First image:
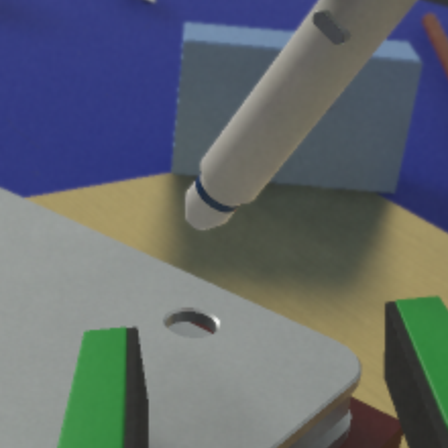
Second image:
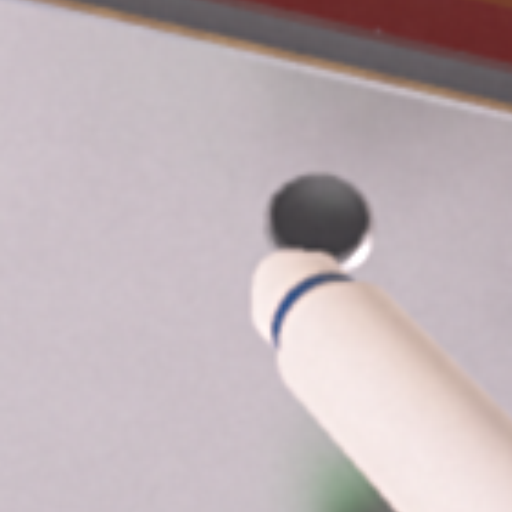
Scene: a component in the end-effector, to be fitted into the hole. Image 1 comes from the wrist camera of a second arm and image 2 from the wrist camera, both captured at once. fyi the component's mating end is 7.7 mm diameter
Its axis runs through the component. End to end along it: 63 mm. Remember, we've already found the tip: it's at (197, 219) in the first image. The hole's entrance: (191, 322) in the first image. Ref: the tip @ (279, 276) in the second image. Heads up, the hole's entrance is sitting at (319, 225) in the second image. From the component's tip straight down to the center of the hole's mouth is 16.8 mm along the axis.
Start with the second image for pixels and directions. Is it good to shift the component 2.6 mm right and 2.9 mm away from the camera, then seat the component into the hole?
Not yet. Swing the component's tail end 29° left and 3° toward the camera, pivoting on its tip. Then make that move, and guide it straight in.
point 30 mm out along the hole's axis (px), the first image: (211, 150)
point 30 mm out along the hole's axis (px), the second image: (302, 397)
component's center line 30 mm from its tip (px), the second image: (478, 490)
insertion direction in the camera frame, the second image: [-0.01, -0.51, 0.86]
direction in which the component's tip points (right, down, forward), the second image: [-0.49, -0.54, 0.69]
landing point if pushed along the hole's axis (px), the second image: (290, 189)
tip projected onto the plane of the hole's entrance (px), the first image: (187, 309)

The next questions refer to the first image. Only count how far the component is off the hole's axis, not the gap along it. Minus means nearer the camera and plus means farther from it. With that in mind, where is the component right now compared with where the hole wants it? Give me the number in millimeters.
+3.8 mm

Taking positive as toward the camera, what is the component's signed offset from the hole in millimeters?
-3.8 mm
